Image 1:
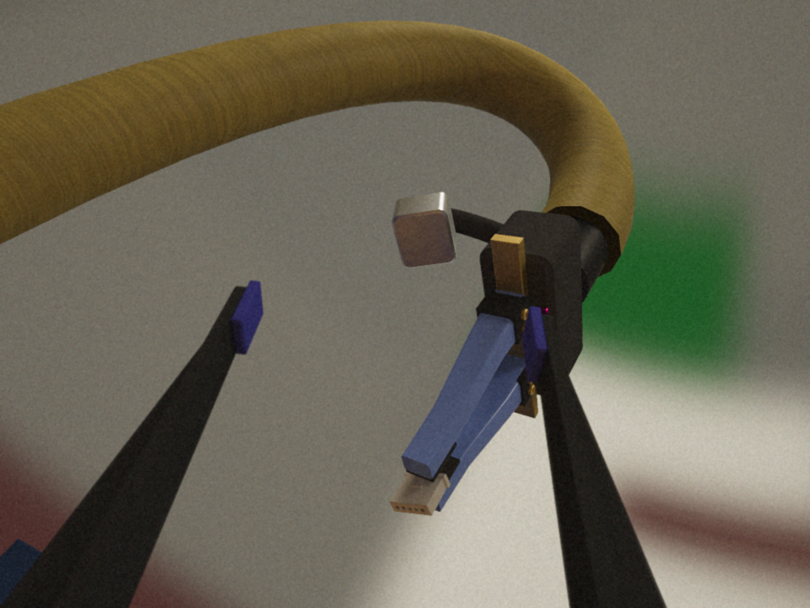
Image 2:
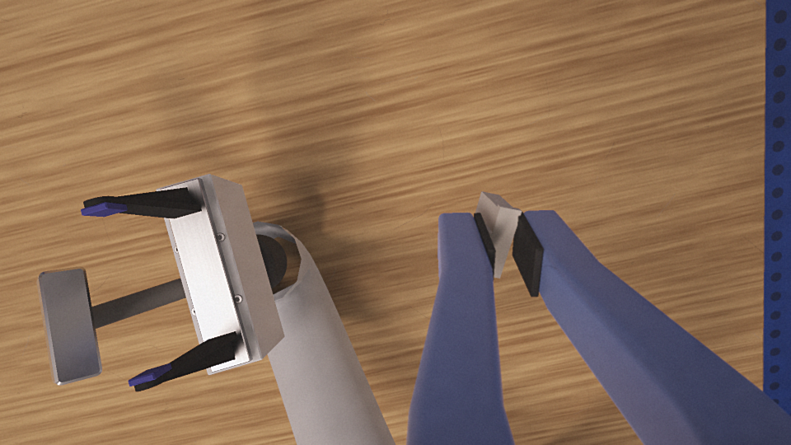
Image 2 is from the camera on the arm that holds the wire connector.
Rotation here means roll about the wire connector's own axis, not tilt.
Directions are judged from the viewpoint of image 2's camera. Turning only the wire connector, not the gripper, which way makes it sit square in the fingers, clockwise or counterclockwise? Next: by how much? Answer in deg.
counterclockwise, 15 degrees
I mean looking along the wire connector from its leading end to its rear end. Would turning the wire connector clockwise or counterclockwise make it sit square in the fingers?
clockwise
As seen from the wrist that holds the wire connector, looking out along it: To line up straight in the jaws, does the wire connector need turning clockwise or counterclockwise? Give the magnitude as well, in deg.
counterclockwise, 15 degrees
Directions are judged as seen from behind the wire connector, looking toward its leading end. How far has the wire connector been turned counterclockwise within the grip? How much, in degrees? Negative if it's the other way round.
-15
